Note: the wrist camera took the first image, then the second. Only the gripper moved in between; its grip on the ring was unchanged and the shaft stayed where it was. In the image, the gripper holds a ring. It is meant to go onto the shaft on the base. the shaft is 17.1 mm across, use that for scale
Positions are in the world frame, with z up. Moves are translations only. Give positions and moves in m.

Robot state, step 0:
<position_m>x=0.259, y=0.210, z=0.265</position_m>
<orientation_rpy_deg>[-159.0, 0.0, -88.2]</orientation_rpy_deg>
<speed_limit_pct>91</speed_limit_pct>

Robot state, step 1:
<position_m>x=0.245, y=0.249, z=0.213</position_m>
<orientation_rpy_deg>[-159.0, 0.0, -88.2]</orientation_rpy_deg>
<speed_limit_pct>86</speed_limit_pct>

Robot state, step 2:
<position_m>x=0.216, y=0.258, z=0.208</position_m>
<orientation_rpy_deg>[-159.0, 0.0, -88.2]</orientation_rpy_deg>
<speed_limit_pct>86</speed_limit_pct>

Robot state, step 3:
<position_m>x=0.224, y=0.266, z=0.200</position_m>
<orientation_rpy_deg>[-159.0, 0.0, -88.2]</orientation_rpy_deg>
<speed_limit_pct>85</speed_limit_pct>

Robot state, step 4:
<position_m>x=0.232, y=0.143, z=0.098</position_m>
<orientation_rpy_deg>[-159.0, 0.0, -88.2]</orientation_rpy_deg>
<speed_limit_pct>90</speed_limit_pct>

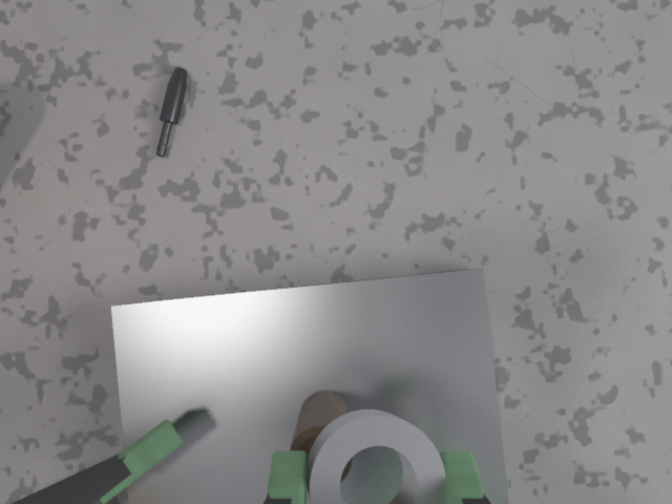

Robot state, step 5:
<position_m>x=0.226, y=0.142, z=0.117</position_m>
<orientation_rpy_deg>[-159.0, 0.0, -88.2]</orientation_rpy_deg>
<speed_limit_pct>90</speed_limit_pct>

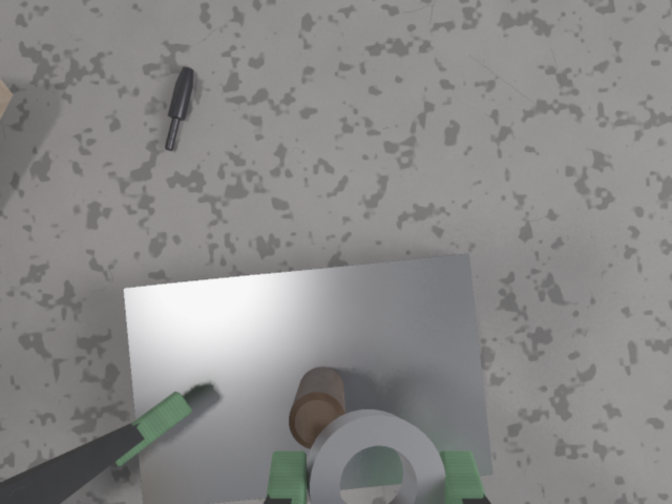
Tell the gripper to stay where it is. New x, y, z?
x=0.226, y=0.142, z=0.117

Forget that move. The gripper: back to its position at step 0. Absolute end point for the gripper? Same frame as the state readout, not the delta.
x=0.259, y=0.210, z=0.265
